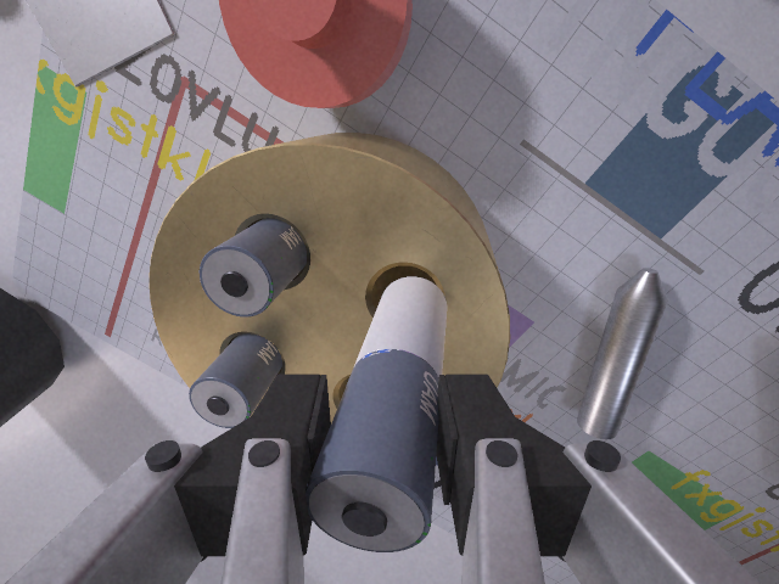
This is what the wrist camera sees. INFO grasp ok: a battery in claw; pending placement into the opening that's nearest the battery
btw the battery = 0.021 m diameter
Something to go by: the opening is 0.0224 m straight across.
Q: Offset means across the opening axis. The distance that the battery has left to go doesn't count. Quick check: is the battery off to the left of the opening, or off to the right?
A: It's off to the right.
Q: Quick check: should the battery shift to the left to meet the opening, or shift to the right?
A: It should shift to the left.
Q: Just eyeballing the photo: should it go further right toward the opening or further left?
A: It should go further left.
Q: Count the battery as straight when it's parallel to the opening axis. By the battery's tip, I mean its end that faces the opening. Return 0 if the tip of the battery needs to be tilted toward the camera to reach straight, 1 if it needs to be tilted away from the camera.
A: 1
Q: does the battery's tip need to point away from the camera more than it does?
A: yes
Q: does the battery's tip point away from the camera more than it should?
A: no
